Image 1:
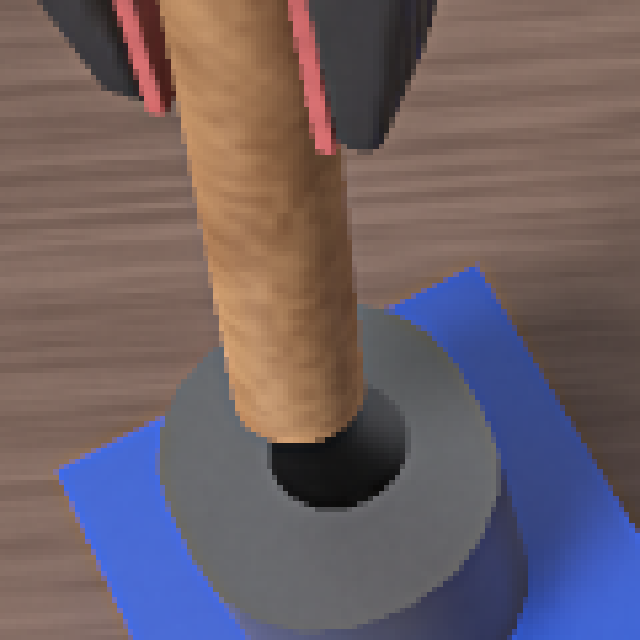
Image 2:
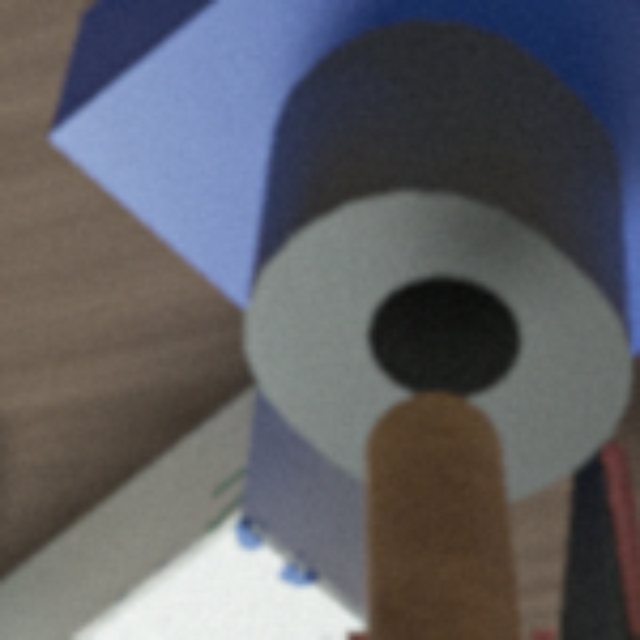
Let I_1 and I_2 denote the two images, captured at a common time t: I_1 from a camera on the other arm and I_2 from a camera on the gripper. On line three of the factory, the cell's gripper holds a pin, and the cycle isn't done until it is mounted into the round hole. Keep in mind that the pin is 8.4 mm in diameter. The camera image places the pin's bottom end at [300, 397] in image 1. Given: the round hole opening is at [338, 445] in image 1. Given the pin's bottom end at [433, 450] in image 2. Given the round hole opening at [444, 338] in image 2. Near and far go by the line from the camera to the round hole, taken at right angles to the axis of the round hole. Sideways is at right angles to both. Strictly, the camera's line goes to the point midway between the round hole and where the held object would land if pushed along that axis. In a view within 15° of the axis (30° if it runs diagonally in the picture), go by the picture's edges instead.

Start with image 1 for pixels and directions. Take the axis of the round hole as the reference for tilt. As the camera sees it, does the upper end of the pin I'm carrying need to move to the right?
No
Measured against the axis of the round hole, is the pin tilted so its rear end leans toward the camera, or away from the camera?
Away
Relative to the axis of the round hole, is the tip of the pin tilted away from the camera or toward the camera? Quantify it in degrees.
Toward, 7 deg
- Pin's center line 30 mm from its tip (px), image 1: [252, 59]
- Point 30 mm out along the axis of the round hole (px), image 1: [236, 220]
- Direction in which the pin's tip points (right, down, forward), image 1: [-0.10, 0.62, 0.78]
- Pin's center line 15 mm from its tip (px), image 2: [440, 586]
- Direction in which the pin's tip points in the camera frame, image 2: [0.00, -0.22, 0.98]
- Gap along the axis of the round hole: 9.4 mm
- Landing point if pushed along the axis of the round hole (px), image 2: [437, 351]
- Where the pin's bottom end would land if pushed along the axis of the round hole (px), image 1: [328, 456]
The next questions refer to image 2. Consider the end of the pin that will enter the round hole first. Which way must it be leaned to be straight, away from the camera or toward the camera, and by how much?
Toward the camera, 12°
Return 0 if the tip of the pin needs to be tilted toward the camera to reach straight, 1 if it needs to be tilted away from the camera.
0
